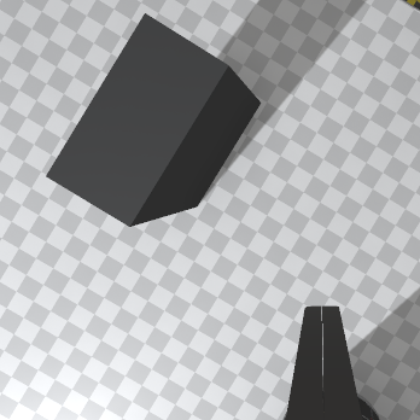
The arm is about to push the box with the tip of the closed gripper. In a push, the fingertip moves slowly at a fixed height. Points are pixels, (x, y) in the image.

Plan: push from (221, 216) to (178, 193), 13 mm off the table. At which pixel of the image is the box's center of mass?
(176, 131)

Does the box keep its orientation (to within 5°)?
No.
